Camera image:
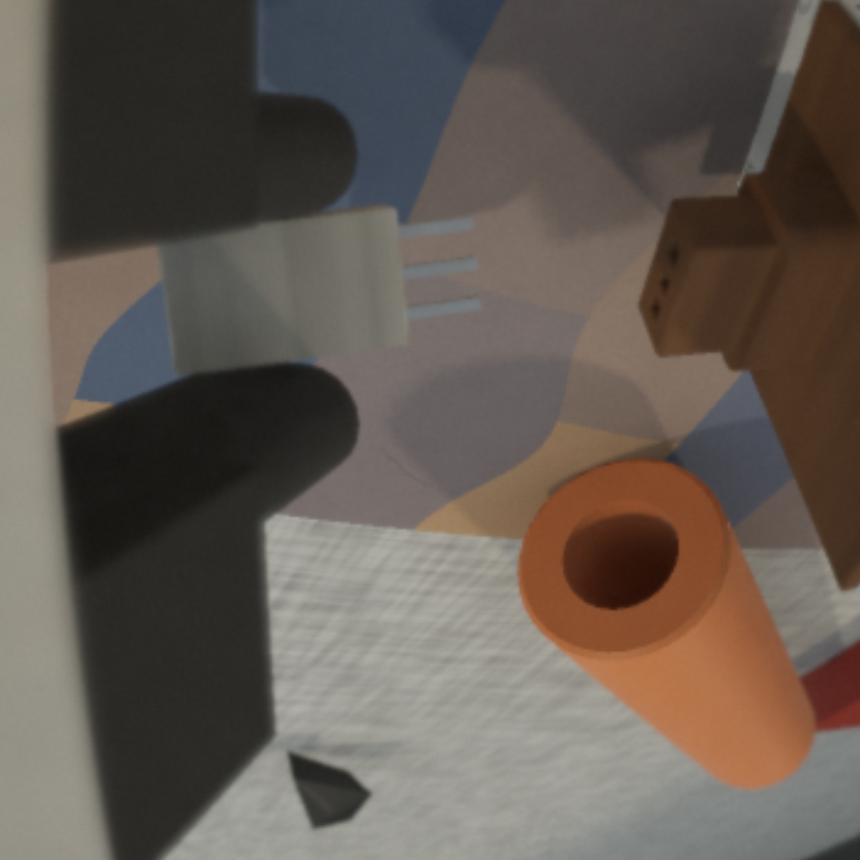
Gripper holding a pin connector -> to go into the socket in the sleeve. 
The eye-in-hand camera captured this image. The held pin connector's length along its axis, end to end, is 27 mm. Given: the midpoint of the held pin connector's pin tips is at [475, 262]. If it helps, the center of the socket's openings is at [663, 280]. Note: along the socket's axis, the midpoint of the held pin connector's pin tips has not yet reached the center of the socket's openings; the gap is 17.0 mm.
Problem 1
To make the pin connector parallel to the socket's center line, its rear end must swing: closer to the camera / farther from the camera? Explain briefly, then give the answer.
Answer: If it were straight, the pin connector would be seen about 79° from end-on
It's seen about 73° from end-on
Its rear end leans 79 - 73 = 6° closer to the camera, so its tip points farther from the camera
=> Farther
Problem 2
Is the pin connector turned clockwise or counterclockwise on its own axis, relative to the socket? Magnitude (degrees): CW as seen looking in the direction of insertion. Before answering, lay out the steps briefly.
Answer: Across its tip, its midline runs from [470, 216] to [479, 308]
Matched to the socket, that would run from [480, 228] to [470, 294]
So it's rolled about 38° counterclockwise
=> 38° counterclockwise
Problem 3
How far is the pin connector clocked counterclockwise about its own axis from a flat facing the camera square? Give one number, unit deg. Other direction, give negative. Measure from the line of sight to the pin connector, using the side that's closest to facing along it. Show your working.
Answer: Across its tip, its midline runs from [470, 216] to [479, 308]
Square to the camera, that would run from [468, 216] to [481, 308]
So it's rolled about 9° clockwise
=> -9
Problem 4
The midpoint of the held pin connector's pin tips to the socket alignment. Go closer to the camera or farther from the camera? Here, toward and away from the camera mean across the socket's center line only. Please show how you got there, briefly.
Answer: Tip at [475, 262], socket at [663, 280]
Gap along the axis ≈ 17.0 mm
Pushed straight in, it lands at [658, 253]
Its miss has a component of 3.8 px farther from the camera
Scale that way ≈ 4.14 px/mm
Offset = 3.8 / 4.14 = 0.9 mm
=> Closer
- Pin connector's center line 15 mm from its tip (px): [303, 285]
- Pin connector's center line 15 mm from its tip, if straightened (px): [300, 268]
